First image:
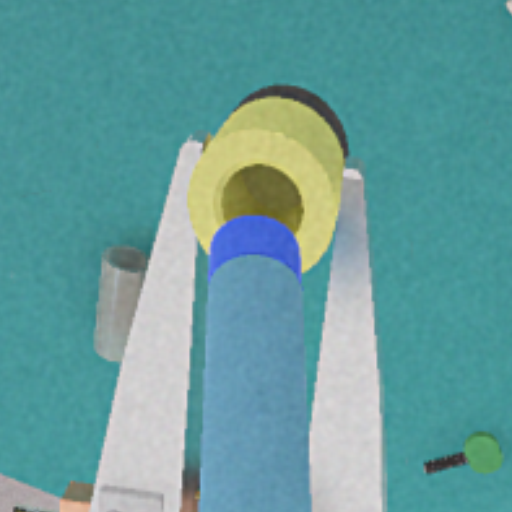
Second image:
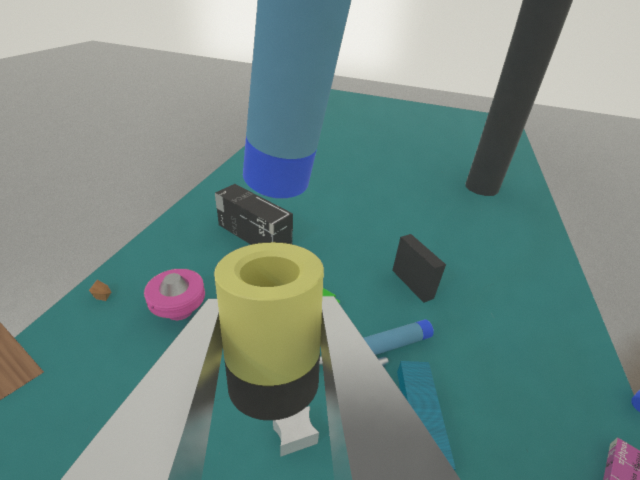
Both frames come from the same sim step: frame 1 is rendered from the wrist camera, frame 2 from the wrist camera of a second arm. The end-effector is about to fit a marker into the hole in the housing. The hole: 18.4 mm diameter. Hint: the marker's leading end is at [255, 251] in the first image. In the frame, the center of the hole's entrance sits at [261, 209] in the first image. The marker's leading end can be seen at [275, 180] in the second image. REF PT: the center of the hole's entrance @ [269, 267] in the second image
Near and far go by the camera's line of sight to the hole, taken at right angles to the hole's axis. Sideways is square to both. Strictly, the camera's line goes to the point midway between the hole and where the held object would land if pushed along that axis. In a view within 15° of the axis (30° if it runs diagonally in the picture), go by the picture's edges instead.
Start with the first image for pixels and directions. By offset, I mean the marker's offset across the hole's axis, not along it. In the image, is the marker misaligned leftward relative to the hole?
No

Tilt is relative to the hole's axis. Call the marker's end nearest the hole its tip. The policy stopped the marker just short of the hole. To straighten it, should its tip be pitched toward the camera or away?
Its tip should be pitched away from the camera.

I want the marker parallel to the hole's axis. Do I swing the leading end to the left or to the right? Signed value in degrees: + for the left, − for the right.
-14

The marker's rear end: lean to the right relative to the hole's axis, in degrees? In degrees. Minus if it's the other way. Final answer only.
14
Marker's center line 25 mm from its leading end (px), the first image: [255, 338]
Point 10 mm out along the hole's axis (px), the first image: [255, 223]
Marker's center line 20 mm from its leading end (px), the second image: [286, 111]
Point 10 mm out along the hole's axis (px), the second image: [268, 238]
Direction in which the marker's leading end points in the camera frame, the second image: [-0.21, 0.70, 0.68]
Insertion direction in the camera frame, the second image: [-0.03, 0.89, 0.46]
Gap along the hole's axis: 28 mm
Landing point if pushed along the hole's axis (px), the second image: [277, 266]
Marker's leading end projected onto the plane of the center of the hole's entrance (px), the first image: [272, 210]

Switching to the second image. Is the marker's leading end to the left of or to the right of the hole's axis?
Right

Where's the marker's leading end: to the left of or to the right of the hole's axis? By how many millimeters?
2 mm right
